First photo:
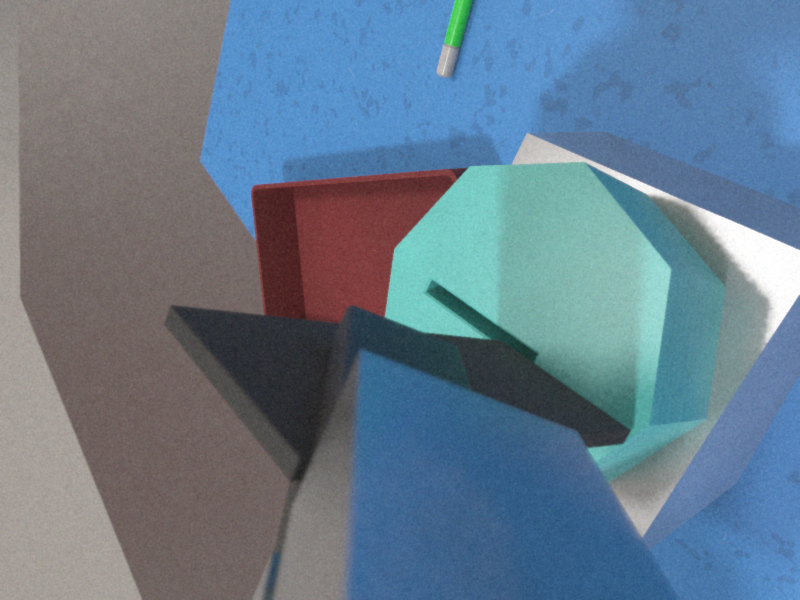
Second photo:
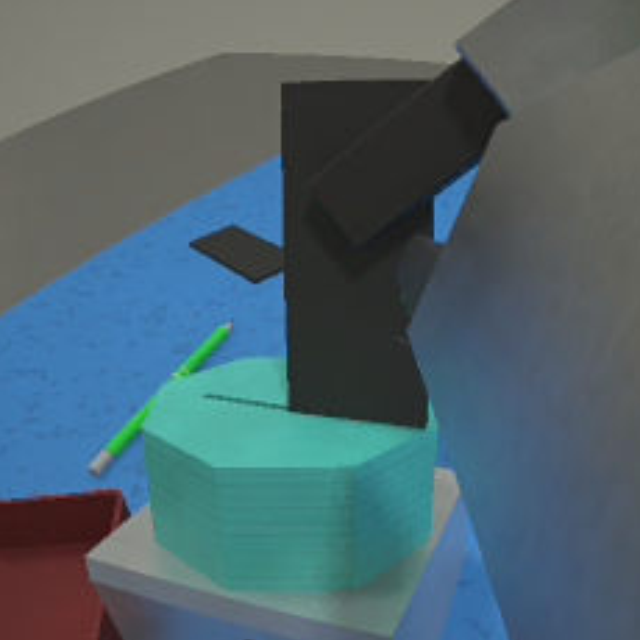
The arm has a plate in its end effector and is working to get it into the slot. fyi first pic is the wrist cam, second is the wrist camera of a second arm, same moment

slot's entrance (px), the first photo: (476, 320)
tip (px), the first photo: (558, 388)
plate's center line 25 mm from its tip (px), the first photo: (496, 387)
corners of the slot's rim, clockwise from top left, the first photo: (430, 279), (536, 353), (529, 367), (424, 291)
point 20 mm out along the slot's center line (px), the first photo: (427, 315)
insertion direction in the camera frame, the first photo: [0.67, 0.09, 0.74]
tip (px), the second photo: (356, 418)
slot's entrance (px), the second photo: (263, 403)
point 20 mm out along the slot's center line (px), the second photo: (261, 337)
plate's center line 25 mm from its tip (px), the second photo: (356, 330)
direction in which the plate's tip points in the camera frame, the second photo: [-0.01, 0.92, 0.38]
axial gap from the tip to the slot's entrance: 0.7 mm
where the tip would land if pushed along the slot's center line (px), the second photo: (356, 420)
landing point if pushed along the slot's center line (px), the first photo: (559, 388)
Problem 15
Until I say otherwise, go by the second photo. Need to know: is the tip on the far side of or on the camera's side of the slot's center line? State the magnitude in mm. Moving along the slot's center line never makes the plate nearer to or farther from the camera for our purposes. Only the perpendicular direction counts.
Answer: 13.0 mm to the camera's side
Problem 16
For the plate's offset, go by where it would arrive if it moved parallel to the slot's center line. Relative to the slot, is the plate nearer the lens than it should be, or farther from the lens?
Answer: Nearer
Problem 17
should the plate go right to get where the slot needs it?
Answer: no
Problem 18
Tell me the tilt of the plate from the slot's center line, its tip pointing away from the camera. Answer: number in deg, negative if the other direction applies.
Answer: -1
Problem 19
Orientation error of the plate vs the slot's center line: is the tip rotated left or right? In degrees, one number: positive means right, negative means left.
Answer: 1
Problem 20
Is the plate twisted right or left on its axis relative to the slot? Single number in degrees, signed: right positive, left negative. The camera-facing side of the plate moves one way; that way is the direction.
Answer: 1
